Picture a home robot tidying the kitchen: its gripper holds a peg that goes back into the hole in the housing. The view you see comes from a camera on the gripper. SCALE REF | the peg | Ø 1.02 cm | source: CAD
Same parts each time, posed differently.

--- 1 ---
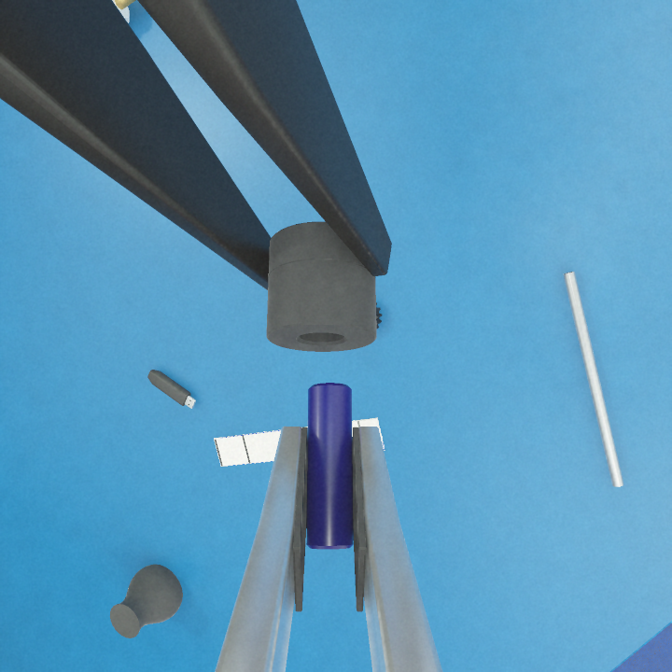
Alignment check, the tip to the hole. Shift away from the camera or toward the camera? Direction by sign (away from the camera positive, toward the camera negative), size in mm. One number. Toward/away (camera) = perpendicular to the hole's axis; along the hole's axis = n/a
-2.9
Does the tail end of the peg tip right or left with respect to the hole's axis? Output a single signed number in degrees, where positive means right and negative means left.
0
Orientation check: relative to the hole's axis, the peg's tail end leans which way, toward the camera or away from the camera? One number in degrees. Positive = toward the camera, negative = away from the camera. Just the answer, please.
2
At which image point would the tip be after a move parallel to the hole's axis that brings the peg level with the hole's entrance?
[330, 342]

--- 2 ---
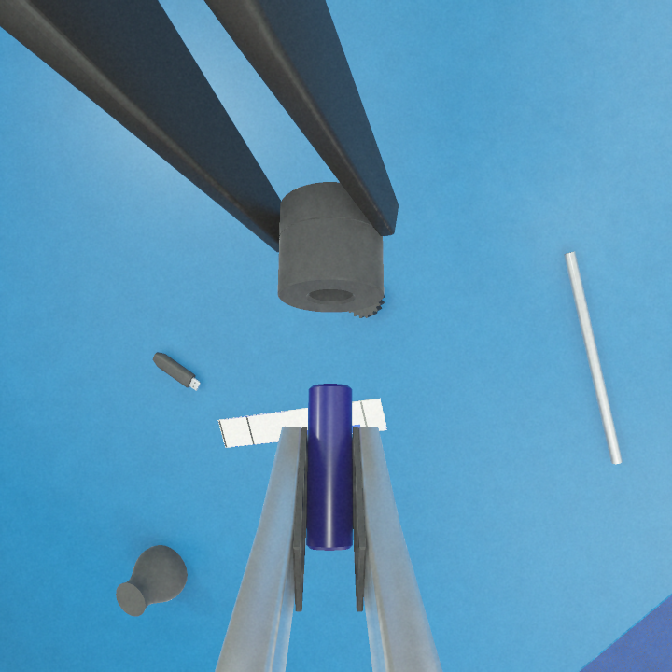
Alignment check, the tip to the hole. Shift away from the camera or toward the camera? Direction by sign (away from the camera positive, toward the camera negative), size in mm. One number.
0.0
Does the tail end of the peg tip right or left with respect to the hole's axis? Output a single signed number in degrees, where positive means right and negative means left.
0
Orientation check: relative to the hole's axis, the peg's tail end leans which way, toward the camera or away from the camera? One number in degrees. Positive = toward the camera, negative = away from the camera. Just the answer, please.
0
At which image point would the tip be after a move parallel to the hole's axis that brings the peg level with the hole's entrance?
[330, 297]

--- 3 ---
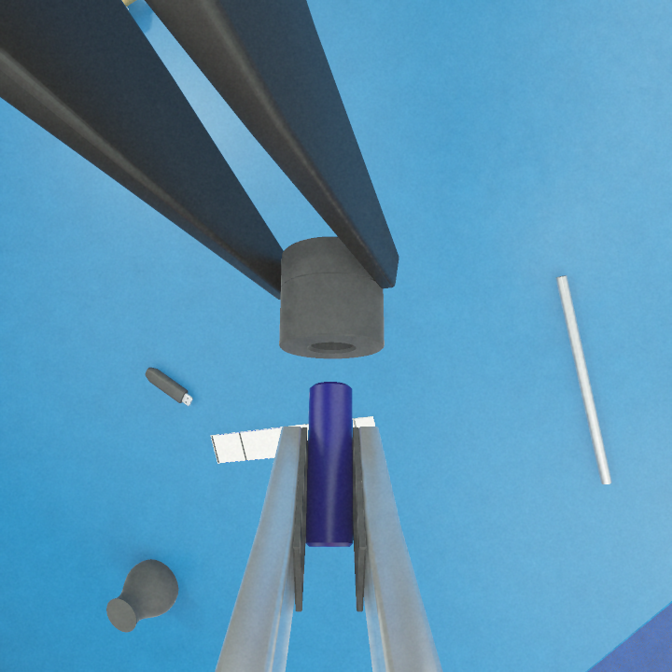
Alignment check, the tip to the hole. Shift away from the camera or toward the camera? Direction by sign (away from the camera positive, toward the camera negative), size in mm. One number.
2.6
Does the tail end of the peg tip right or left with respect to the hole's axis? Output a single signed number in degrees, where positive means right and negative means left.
0
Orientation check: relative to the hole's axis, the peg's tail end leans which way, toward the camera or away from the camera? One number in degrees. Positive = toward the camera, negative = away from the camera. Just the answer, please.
7
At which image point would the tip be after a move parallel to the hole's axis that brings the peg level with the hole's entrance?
[331, 345]

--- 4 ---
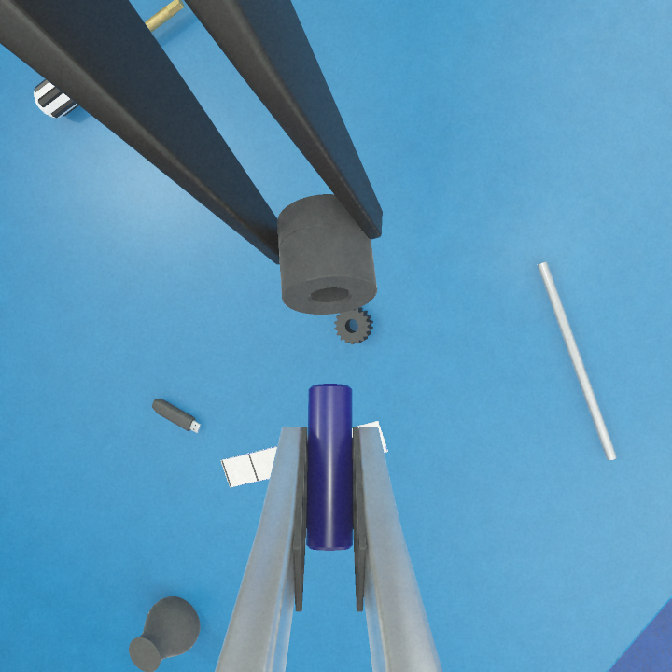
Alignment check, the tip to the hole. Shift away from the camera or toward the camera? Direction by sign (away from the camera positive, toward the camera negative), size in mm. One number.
11.9
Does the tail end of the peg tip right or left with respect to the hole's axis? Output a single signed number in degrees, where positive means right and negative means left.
-5
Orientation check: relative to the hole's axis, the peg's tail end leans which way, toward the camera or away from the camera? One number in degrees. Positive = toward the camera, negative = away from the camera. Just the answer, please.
-5
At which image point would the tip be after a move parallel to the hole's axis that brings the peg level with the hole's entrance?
[320, 278]

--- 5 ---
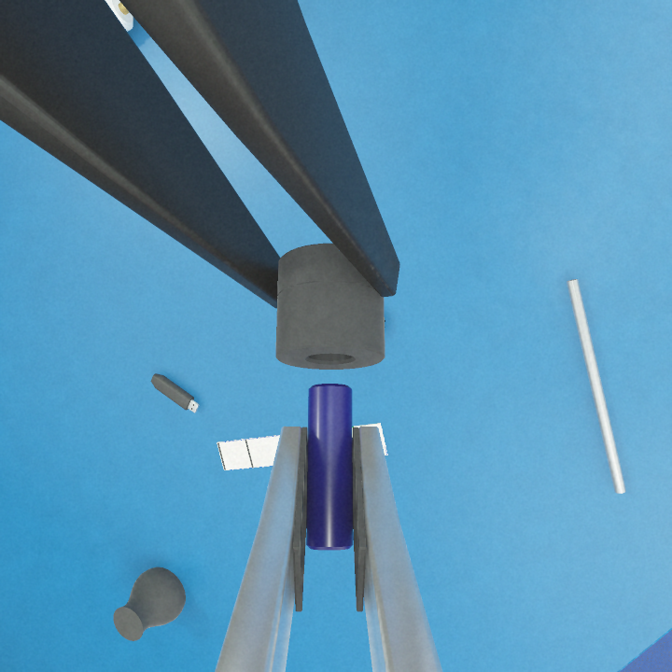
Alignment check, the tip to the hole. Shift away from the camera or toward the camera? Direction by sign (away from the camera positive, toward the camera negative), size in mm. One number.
-0.2
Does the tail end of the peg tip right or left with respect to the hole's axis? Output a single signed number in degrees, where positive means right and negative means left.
0
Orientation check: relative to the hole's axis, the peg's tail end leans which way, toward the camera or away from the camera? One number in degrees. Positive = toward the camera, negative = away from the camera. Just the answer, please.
0
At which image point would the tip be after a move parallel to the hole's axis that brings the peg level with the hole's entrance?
[330, 359]

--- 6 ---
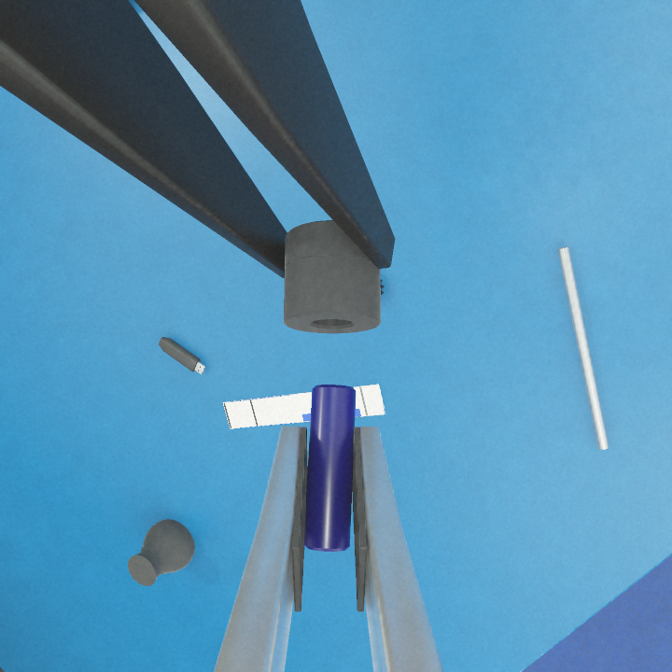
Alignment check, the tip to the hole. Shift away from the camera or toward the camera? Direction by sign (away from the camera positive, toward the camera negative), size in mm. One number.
15.3
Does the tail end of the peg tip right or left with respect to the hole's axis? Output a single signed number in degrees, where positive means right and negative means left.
-3
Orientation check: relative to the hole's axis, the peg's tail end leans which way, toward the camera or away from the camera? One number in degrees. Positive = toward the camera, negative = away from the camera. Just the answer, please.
1
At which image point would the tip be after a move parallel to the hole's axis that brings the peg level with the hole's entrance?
[334, 310]

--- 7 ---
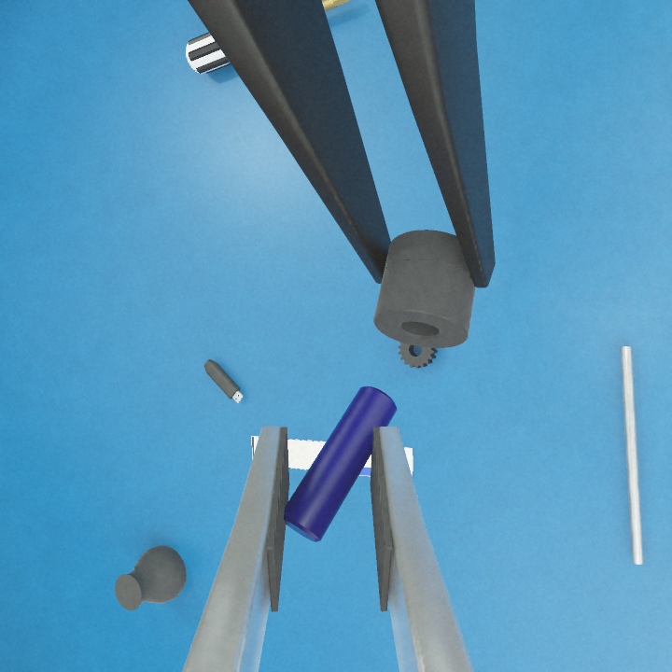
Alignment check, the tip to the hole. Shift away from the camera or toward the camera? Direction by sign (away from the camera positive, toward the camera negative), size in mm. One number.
12.4
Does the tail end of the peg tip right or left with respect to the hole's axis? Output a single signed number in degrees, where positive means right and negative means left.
-18
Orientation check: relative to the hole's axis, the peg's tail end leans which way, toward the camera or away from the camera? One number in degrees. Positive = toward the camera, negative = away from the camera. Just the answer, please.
9
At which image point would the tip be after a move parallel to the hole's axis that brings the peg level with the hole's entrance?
[397, 308]

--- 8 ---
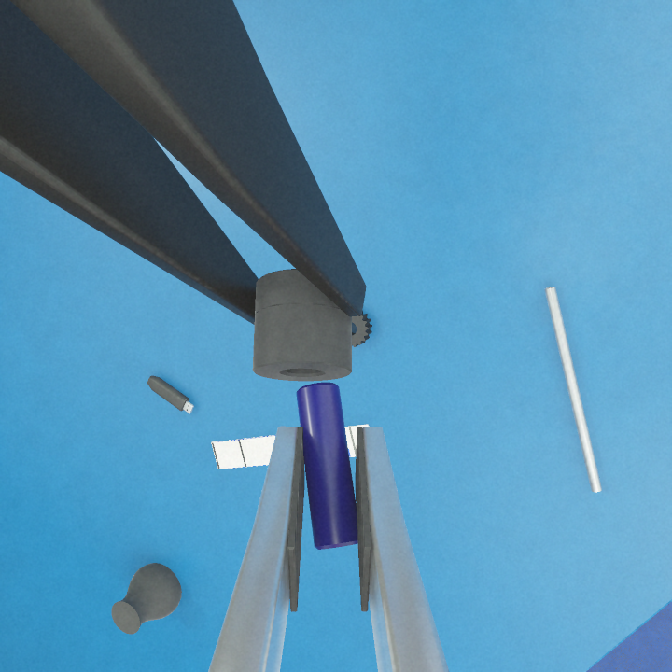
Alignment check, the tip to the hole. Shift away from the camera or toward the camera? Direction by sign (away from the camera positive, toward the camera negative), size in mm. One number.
13.1
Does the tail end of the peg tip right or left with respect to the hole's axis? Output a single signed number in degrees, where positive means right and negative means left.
8
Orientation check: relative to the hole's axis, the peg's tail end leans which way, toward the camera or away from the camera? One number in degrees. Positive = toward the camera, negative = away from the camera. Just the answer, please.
5
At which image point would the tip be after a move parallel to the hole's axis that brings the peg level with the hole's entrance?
[317, 362]
